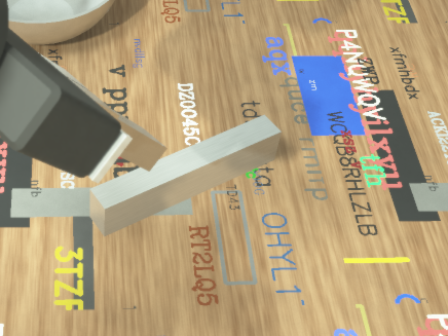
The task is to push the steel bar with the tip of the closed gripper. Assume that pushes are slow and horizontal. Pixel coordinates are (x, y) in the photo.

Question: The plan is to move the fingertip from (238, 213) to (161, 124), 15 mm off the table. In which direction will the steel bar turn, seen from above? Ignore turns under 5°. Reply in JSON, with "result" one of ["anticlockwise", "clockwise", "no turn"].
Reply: {"result": "anticlockwise"}
